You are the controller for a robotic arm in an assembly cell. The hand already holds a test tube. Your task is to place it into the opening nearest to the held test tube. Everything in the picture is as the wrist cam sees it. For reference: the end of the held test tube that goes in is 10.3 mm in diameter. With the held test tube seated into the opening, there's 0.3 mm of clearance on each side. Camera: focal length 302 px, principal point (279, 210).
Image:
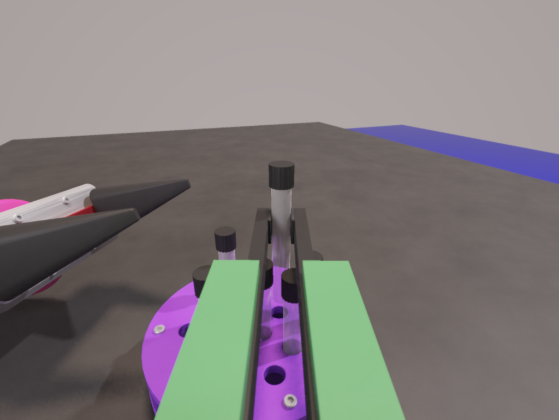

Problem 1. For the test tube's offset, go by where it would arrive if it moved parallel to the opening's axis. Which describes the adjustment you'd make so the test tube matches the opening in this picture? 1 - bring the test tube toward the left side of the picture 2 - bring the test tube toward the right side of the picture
1
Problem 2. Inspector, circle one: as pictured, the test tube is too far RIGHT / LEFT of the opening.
Right
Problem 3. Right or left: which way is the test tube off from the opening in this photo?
It's off to the right.
